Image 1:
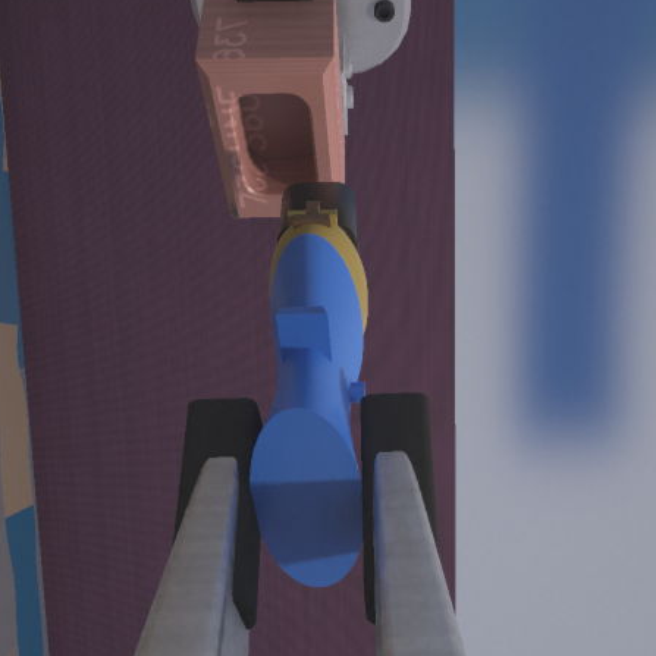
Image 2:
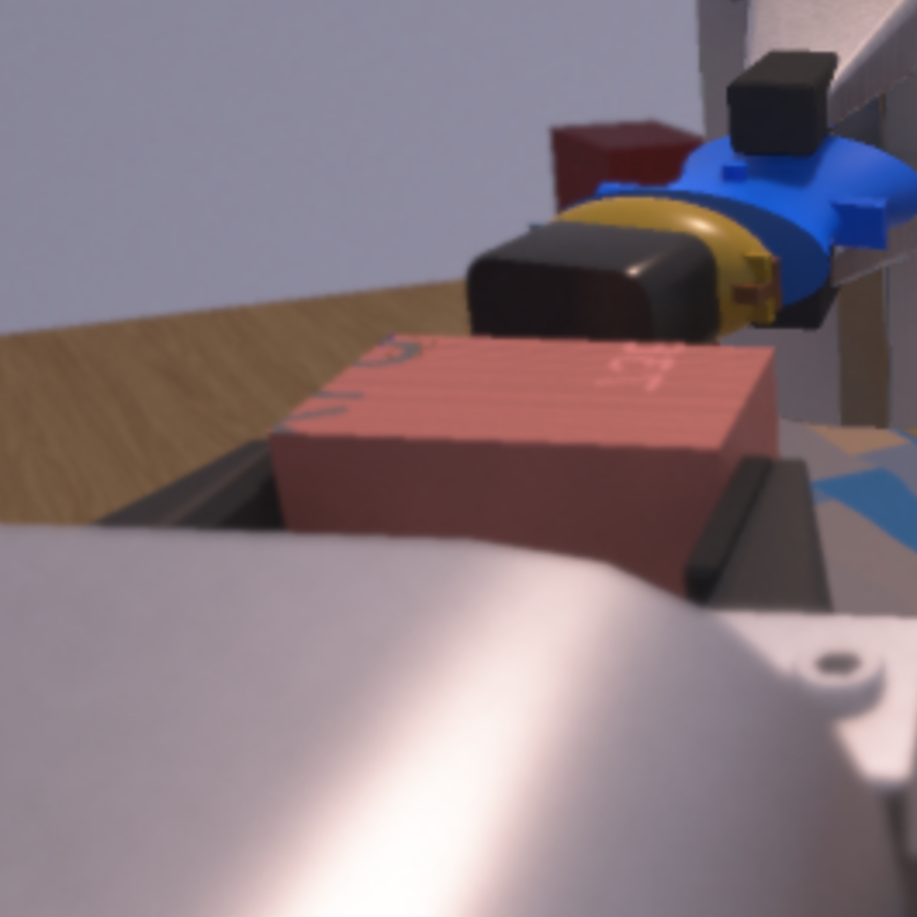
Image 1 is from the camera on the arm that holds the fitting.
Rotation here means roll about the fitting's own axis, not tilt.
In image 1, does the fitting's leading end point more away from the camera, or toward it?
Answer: away
